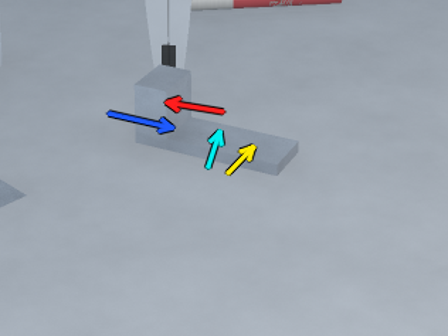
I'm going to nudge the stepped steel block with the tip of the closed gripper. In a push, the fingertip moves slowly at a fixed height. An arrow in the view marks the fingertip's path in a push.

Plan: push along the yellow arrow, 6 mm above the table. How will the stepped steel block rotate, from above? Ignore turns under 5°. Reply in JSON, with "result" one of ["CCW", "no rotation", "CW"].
{"result": "CCW"}
